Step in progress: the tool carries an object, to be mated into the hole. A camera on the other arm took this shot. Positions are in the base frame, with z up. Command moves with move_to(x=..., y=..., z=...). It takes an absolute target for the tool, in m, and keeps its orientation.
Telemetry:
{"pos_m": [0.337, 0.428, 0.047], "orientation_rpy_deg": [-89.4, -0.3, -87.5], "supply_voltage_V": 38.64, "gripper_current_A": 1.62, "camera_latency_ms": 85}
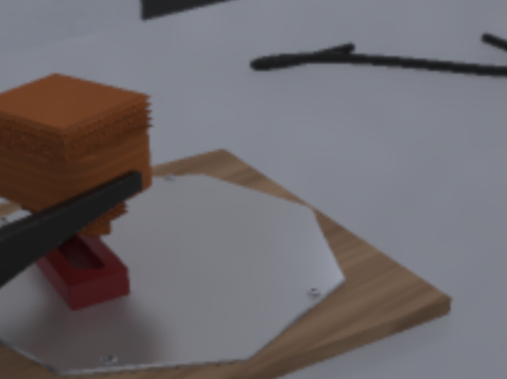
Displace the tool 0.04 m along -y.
move_to(x=0.337, y=0.388, z=0.047)
